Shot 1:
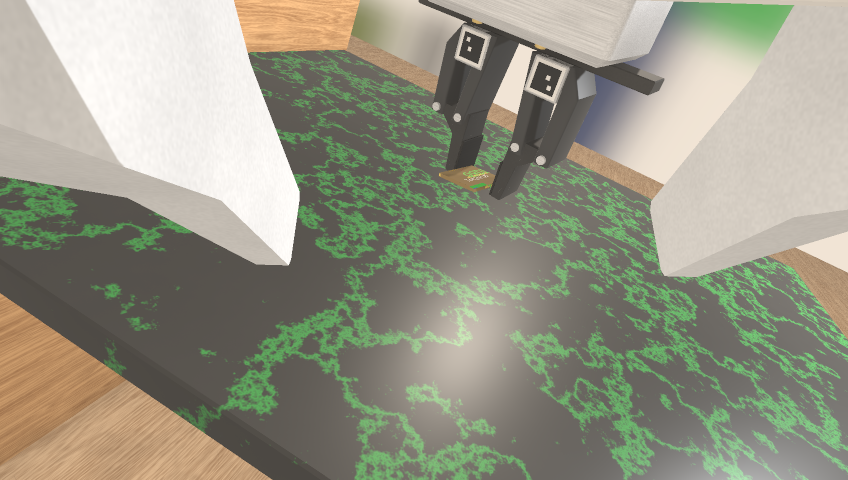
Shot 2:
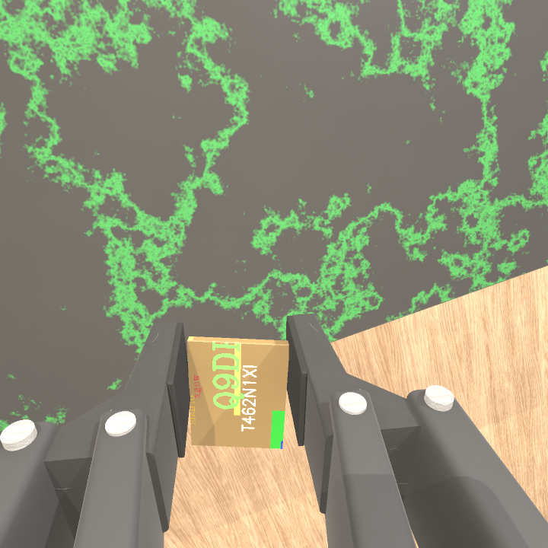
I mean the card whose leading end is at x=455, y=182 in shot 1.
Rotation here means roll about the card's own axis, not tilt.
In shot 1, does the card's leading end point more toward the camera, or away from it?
toward
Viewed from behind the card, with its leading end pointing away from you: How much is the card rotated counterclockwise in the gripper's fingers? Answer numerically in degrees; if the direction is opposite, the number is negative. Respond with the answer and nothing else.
-7
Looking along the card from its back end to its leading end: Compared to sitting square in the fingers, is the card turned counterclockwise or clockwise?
clockwise
